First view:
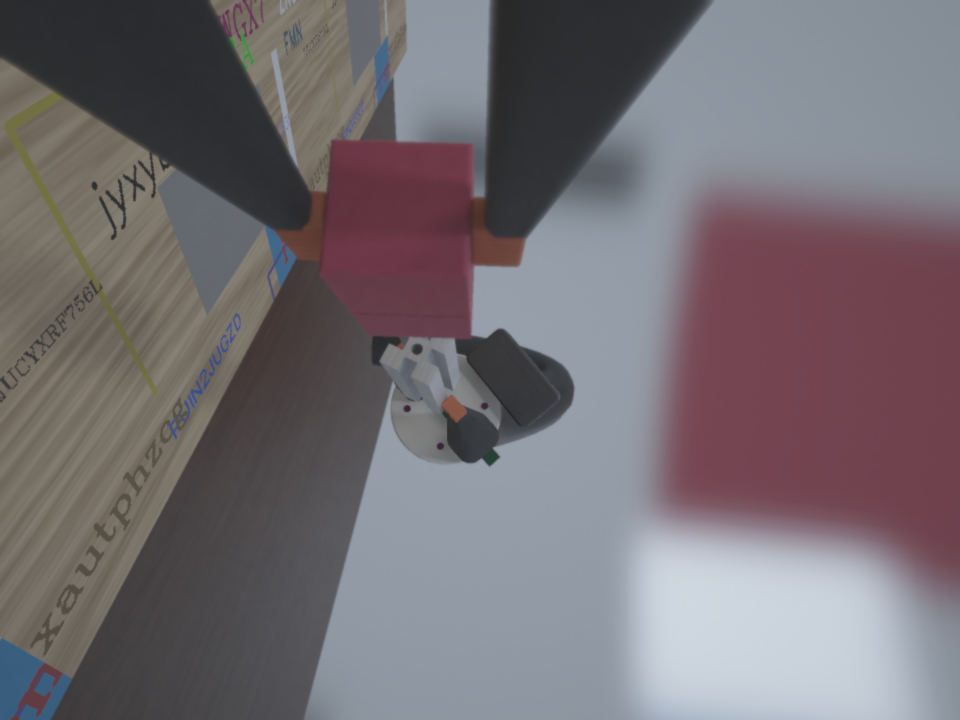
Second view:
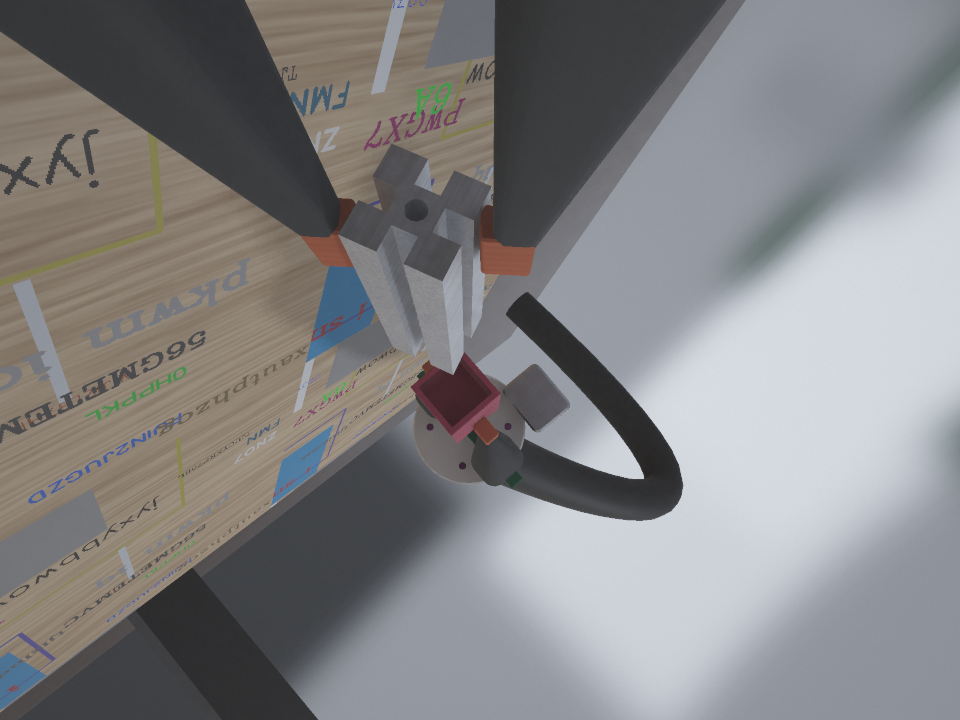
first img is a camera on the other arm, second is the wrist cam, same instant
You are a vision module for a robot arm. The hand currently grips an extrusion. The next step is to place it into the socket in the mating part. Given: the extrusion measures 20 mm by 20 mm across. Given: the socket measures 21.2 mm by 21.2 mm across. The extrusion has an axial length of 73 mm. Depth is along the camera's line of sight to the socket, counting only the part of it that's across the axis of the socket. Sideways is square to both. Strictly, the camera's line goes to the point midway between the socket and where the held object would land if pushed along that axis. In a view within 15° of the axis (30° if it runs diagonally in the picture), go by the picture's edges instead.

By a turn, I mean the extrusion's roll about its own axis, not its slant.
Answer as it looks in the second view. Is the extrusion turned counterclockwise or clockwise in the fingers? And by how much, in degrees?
clockwise, 22°
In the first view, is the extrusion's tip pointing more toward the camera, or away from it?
toward
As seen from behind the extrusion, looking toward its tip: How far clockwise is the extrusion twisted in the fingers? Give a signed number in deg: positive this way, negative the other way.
+22
